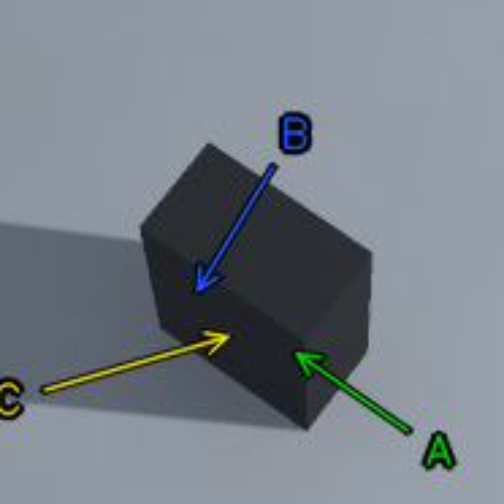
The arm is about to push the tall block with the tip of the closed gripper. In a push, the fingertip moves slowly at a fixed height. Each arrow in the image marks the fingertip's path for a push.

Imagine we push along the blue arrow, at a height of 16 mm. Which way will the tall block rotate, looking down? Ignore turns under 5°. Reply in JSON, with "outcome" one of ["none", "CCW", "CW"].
{"outcome": "CCW"}
